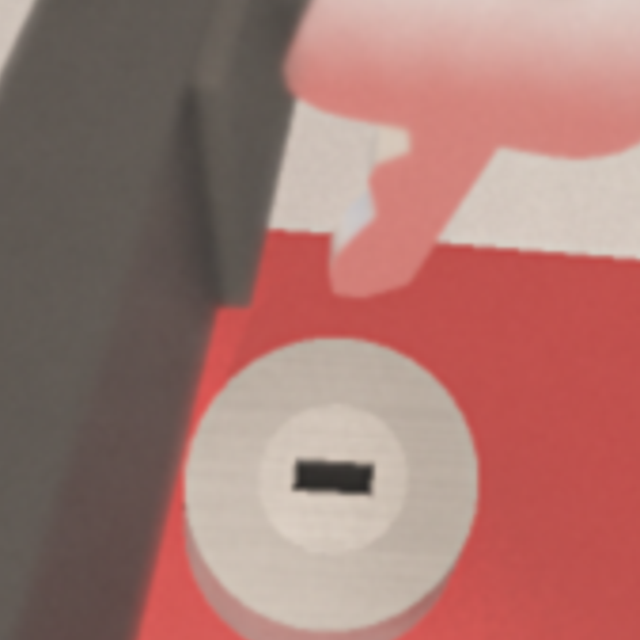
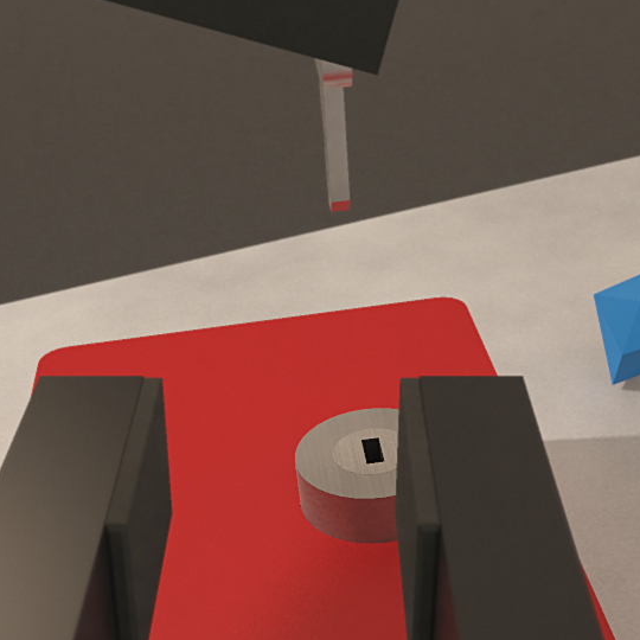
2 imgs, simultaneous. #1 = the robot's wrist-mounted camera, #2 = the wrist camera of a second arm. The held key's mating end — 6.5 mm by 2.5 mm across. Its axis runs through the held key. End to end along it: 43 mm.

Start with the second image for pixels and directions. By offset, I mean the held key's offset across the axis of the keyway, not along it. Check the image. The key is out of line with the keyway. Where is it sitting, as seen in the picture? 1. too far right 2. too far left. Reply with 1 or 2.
2
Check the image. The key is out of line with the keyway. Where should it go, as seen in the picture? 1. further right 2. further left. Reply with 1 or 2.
1
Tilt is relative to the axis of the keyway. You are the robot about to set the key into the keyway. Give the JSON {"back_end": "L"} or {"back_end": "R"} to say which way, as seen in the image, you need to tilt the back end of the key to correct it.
{"back_end": "L"}
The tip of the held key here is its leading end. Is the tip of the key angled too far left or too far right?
Too far left
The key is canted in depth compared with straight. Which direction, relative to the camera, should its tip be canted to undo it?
Toward the camera
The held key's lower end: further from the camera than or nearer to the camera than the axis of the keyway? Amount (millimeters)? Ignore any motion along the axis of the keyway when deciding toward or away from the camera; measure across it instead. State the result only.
Further, 1.8 mm
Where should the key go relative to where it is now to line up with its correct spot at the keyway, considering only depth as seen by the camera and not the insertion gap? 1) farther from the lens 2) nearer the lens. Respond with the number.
2
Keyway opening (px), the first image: [333, 477]
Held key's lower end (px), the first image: [349, 277]
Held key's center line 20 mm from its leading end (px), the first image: [439, 129]
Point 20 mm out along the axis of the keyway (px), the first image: [353, 382]
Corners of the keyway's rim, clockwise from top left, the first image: [295, 458], [375, 463], [372, 496], [291, 491]
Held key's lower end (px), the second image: [339, 206]
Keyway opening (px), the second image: [372, 450]
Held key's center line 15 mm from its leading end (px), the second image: [332, 110]
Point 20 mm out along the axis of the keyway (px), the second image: [362, 339]
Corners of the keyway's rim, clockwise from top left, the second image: [361, 440], [378, 437], [384, 461], [366, 464]
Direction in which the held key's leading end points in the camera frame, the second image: [0.07, 0.75, 0.65]
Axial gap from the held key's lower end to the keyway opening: 40.5 mm
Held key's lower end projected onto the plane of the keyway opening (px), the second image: [362, 445]
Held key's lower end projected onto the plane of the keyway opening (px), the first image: [309, 492]
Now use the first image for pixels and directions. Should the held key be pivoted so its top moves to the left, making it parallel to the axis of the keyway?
Yes
